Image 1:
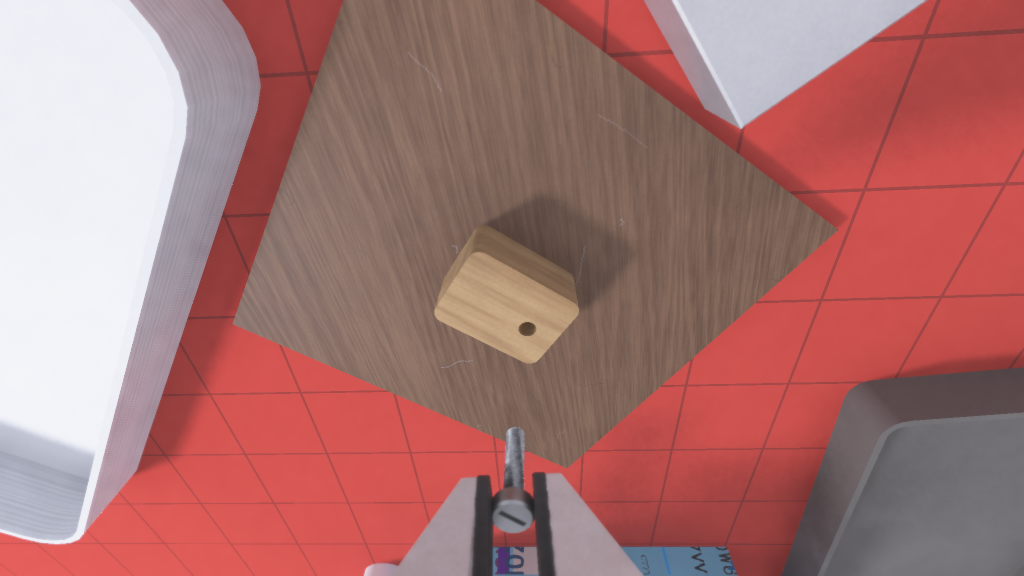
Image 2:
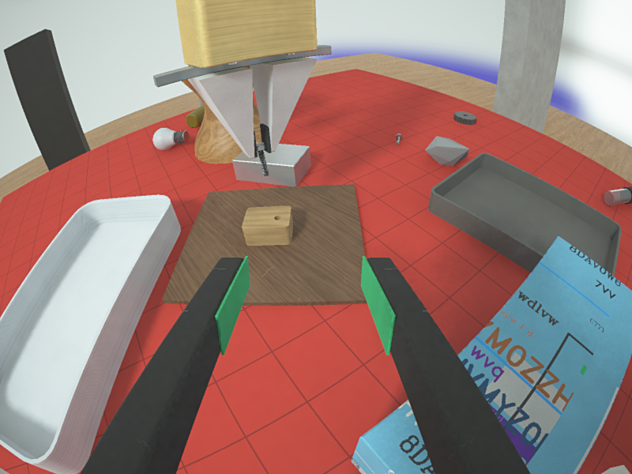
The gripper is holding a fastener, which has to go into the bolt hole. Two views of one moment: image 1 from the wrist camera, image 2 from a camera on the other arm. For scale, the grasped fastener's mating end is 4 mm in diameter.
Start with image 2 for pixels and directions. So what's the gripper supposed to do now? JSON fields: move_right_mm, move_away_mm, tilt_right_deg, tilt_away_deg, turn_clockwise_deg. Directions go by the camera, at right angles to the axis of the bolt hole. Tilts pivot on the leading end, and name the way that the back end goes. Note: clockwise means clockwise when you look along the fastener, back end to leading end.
{"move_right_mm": 2.6, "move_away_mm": 0.9, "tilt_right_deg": 4, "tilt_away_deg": -10, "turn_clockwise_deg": 0}
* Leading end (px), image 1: (515, 433)
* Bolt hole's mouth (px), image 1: (527, 329)
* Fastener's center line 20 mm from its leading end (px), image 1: (512, 509)
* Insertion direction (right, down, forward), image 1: [0.03, -0.54, 0.84]
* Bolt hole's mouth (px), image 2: (277, 217)
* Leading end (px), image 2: (266, 175)
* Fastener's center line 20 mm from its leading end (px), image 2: (259, 147)
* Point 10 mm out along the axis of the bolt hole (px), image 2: (275, 206)
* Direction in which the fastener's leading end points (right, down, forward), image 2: [0.18, 0.84, 0.52]
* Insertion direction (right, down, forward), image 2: [0.08, 0.75, 0.66]
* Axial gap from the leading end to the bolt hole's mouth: 37 mm
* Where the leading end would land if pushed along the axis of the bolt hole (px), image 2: (274, 219)
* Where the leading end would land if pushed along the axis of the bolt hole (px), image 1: (517, 328)
